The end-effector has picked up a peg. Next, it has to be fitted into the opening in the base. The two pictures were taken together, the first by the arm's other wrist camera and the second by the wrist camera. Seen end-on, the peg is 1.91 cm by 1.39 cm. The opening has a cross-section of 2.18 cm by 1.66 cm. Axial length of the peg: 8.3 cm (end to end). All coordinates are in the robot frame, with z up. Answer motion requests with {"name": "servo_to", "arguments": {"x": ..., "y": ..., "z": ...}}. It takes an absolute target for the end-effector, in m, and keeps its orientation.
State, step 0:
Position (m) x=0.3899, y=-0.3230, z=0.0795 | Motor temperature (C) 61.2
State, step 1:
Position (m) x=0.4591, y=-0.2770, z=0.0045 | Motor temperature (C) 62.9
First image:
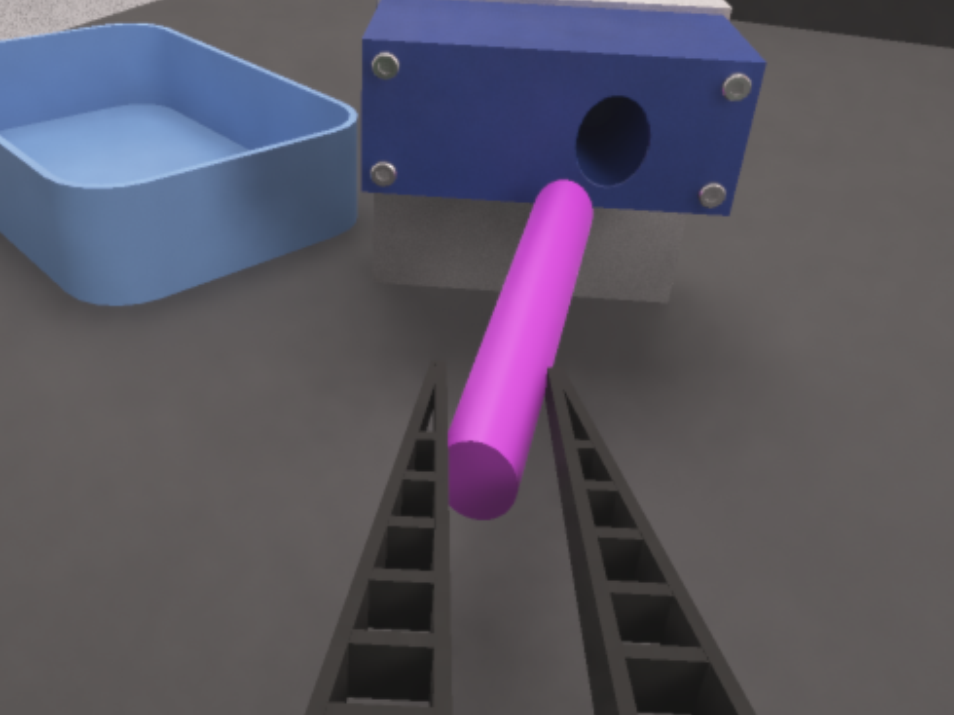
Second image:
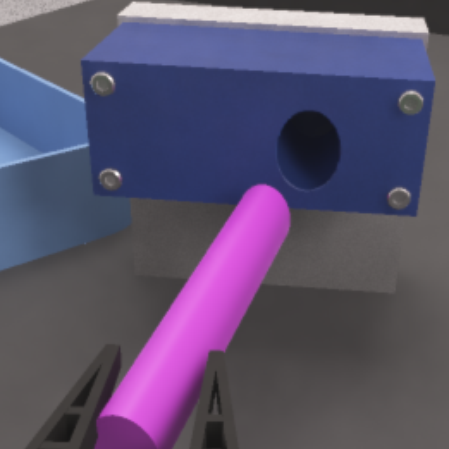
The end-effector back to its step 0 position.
{"name": "servo_to", "arguments": {"x": 0.3899, "y": -0.3230, "z": 0.0795}}
